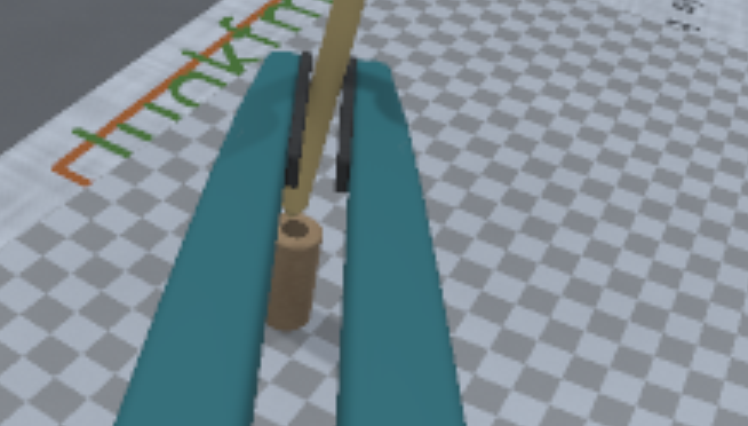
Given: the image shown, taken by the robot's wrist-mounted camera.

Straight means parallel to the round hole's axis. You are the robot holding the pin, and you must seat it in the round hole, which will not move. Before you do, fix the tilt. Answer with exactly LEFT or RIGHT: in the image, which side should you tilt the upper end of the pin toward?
LEFT
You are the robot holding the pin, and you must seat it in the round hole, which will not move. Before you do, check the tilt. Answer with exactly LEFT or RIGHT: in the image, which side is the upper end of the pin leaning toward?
RIGHT
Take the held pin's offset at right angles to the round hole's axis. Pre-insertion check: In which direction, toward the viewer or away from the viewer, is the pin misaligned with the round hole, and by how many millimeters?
Toward the viewer, 11 mm
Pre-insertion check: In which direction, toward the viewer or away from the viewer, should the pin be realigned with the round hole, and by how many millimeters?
Away from the viewer, 11 mm
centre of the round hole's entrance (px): (295, 228)
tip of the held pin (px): (290, 215)
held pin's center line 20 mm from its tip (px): (314, 128)
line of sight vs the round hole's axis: 50°
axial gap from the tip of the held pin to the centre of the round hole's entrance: 12 mm
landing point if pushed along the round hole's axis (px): (283, 264)
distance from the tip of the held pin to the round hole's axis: 11 mm
